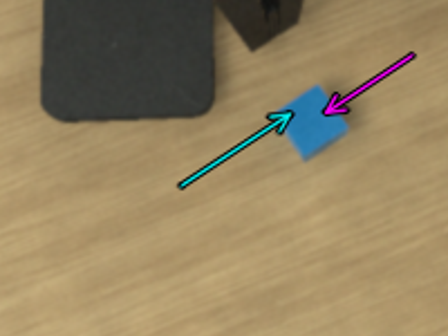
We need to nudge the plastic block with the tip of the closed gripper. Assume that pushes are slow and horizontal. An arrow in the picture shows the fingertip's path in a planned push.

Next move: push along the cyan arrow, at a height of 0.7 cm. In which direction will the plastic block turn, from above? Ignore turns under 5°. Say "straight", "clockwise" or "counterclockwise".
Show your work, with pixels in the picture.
The push goes from (181, 185) to (289, 114).
In the picture, it goes mostly right.
The center of mass is at (311, 124).
The push's line passes above the center of mass.
Pushing right, above the center of mass, turns it clockwise.
Answer: clockwise
